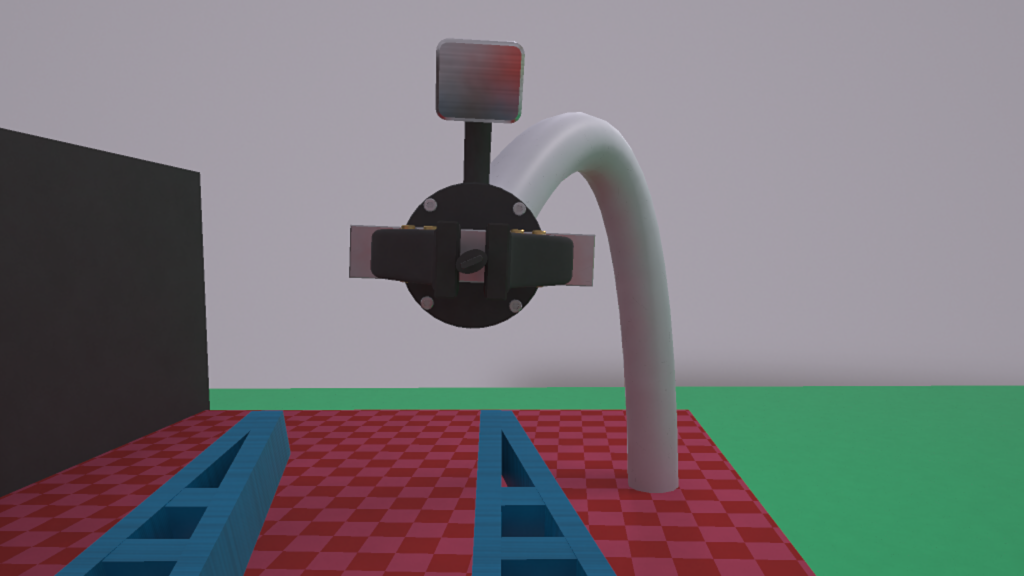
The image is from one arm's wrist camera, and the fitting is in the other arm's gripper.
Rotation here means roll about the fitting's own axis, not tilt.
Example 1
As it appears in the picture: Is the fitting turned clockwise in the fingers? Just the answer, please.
No
